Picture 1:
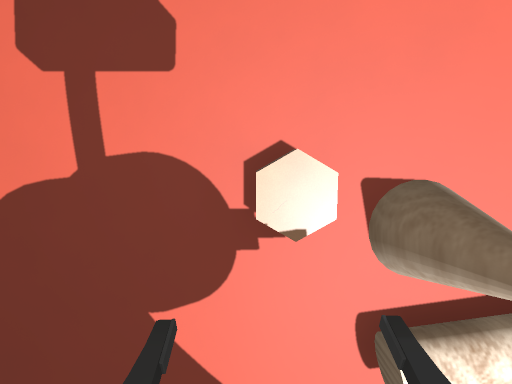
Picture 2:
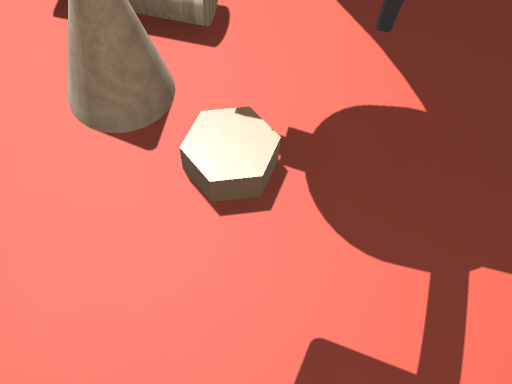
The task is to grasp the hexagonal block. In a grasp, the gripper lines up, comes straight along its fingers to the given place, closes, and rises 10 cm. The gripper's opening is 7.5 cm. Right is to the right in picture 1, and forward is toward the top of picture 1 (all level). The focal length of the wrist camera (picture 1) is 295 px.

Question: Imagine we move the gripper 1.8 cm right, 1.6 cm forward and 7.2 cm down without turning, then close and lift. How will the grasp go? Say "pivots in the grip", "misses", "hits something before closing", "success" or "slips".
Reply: slips

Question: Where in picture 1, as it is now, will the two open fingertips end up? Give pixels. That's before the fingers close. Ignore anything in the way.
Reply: (236, 232) and (360, 230)

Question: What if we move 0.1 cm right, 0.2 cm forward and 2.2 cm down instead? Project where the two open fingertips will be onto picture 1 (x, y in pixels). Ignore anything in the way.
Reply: (192, 291) and (362, 289)

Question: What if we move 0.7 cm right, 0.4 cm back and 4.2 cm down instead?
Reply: (211, 285) and (357, 283)
